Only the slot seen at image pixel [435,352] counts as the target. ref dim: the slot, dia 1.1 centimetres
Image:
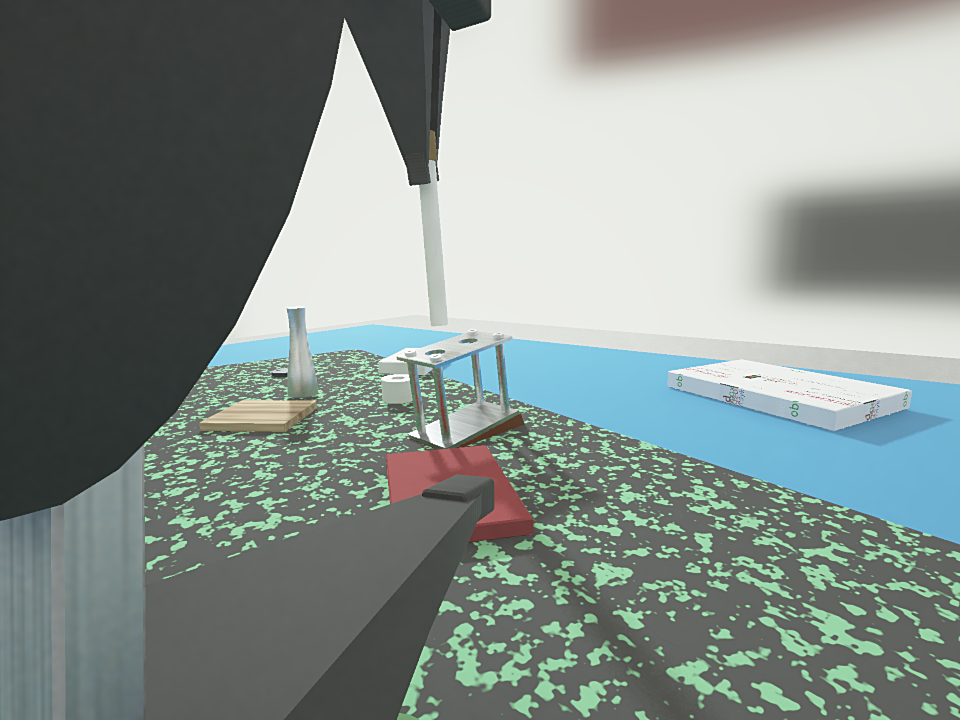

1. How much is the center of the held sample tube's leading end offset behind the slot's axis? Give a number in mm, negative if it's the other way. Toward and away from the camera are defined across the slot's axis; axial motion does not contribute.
14.3
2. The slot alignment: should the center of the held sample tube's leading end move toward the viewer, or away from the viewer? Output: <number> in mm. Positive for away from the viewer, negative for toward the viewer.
-14.3
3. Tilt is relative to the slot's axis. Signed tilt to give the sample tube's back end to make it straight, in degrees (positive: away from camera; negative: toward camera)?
-10°
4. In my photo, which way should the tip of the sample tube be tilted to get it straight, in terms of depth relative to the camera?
Away from the camera
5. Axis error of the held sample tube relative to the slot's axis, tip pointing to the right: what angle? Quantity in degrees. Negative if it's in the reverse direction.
-3
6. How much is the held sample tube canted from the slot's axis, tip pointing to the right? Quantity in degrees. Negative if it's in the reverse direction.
-3
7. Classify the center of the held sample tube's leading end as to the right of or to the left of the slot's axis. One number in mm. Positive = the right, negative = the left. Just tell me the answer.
4.2
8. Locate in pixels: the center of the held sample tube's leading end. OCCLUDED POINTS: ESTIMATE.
[439, 325]
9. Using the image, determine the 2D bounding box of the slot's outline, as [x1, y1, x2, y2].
[424, 349, 445, 355]
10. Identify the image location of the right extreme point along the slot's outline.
[445, 351]
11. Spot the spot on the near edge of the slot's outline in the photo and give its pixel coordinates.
[435, 355]
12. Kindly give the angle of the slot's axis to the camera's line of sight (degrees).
75
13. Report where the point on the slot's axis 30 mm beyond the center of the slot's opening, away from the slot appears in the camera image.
[427, 296]
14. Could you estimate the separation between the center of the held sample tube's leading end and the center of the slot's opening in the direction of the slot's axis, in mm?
10.9
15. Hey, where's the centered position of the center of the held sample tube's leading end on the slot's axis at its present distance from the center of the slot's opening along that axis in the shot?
[432, 332]
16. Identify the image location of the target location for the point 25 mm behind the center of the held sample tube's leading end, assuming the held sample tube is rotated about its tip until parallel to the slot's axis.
[433, 280]
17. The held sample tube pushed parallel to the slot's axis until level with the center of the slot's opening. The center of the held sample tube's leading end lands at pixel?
[441, 344]
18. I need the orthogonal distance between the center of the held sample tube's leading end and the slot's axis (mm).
14.8
